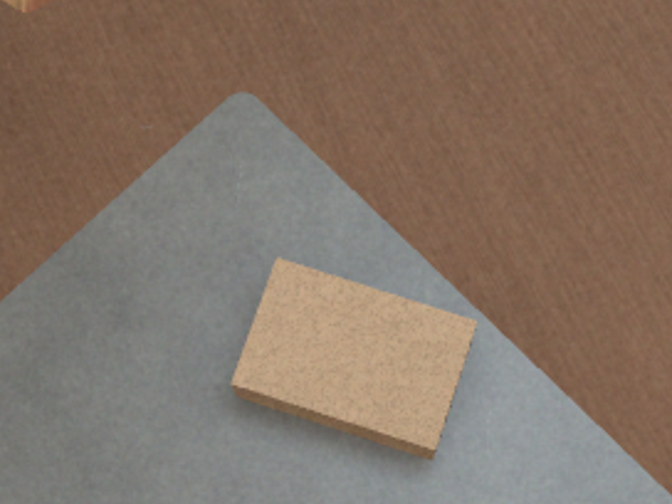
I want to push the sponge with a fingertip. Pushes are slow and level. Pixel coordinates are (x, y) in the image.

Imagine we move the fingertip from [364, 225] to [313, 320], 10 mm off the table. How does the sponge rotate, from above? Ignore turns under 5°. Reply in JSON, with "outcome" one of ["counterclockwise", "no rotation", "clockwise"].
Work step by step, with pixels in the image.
In the image, it goes mostly down.
The center of mass is at [355, 359].
The push's line passes left of the center of mass.
Pushing down, left of the center of mass, turns it counterclockwise.
Answer: {"outcome": "counterclockwise"}
